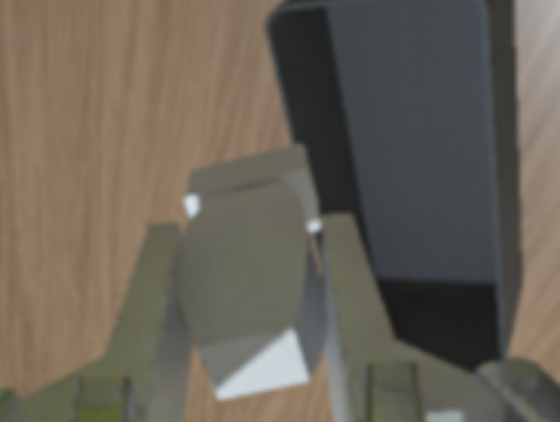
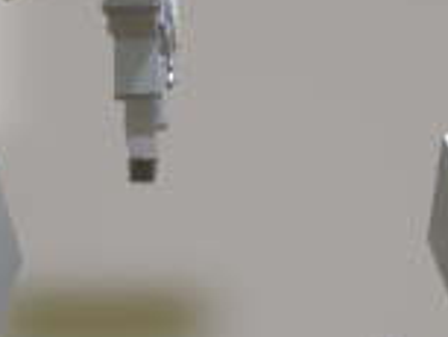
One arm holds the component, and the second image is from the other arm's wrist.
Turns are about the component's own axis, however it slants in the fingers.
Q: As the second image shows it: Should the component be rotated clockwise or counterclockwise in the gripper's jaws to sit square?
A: counterclockwise
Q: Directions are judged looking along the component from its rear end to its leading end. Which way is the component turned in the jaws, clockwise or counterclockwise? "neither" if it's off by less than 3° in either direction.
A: counterclockwise
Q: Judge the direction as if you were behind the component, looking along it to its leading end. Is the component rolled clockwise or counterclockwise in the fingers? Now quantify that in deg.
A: 12° counterclockwise
